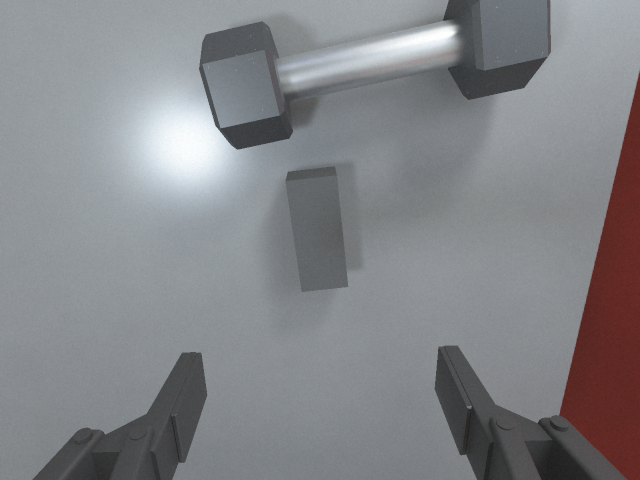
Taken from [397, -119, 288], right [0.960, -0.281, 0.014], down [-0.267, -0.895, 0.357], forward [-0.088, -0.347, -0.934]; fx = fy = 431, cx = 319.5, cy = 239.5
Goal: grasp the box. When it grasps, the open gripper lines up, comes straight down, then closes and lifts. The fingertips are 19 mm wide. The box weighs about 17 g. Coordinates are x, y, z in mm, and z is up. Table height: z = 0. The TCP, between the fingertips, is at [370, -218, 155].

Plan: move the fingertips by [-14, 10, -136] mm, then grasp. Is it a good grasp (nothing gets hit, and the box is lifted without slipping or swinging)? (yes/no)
yes

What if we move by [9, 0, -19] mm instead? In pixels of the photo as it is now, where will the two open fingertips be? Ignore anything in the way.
[235, 338] and [444, 332]
